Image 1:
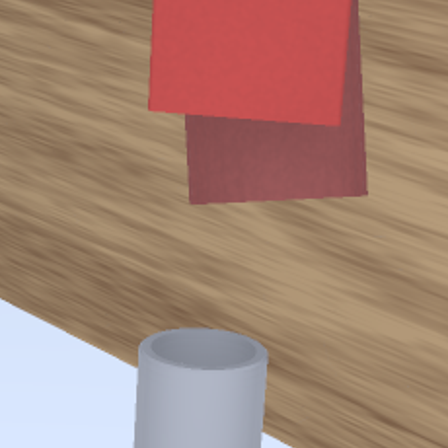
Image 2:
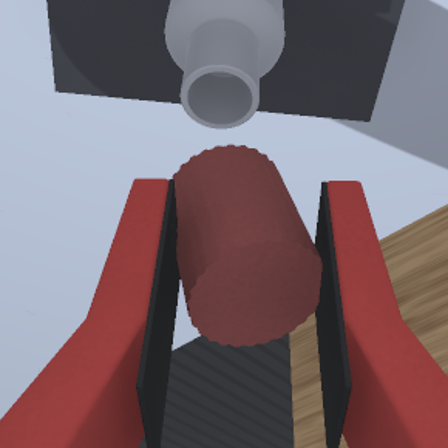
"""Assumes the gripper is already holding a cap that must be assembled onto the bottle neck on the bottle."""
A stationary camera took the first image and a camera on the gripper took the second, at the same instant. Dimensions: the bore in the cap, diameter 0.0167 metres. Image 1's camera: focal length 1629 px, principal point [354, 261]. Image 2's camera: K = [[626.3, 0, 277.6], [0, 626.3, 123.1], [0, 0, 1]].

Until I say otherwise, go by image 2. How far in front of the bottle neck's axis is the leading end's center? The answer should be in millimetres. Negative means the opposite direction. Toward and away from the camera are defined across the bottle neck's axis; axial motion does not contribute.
-7.7

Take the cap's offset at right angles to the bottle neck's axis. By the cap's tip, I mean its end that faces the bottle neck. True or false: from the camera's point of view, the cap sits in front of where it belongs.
False

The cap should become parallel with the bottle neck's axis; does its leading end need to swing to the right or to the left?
Right

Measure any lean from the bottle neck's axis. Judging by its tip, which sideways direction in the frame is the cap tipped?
Left

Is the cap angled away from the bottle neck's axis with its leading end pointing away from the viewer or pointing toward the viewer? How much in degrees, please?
8° away

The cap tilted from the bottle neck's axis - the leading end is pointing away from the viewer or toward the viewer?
Away
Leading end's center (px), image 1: [279, 200]
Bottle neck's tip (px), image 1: [203, 348]
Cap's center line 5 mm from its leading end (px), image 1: [276, 158]
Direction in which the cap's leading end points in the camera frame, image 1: [0.05, 1.00, 0.04]
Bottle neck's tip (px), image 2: [219, 98]
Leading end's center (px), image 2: [224, 194]
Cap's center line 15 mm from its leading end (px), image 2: [243, 248]
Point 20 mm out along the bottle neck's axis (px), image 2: [214, 165]
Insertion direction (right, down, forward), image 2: [-0.03, -0.62, 0.79]
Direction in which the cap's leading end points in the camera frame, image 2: [-0.27, -0.50, 0.82]
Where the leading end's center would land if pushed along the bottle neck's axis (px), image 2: [228, 129]
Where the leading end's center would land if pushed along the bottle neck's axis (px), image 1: [267, 348]

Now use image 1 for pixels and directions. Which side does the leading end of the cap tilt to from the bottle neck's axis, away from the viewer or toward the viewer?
Toward

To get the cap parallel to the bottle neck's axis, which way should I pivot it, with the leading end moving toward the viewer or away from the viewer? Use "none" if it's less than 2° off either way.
Away

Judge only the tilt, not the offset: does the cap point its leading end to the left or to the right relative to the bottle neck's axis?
Right

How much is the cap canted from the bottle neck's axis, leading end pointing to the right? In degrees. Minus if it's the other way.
7
